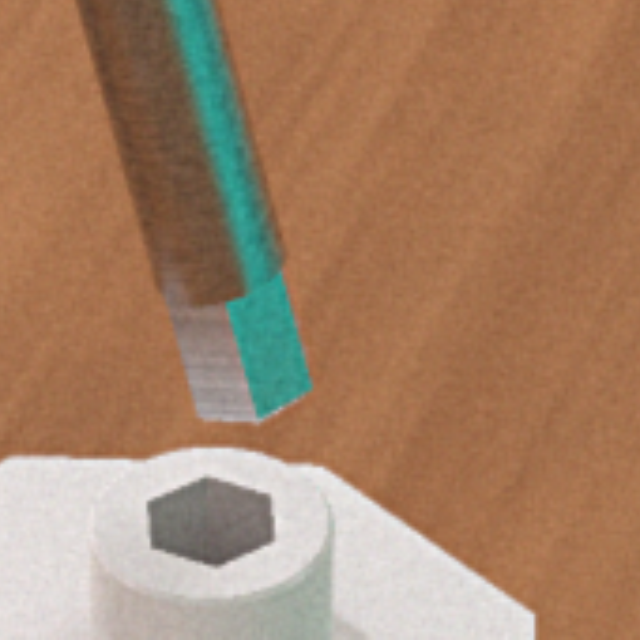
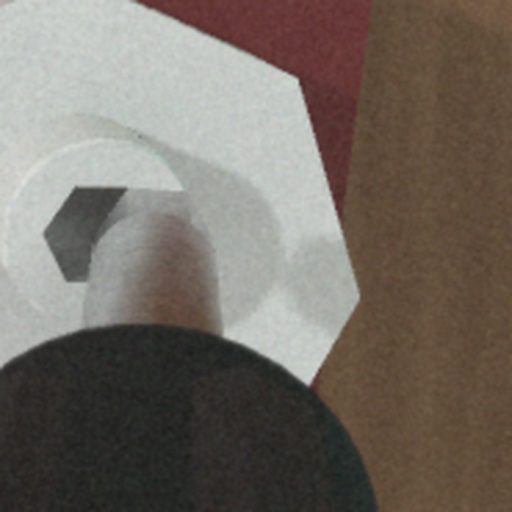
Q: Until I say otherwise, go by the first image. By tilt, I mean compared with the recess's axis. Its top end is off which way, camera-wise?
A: Away from the camera.

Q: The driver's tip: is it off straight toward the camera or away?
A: Toward, by 6°.

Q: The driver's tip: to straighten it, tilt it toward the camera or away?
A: Away, by 6°.

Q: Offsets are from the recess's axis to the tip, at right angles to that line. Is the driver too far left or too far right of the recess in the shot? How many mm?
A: Right, 3 mm

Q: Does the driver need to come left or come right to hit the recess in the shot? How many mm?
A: Left, 3 mm

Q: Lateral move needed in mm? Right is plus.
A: -3 mm

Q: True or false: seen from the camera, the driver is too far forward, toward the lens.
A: False

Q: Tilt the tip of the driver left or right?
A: Left

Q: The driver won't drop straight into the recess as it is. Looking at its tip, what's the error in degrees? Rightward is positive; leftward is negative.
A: +14°

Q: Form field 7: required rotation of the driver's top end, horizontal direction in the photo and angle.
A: Right, 14°
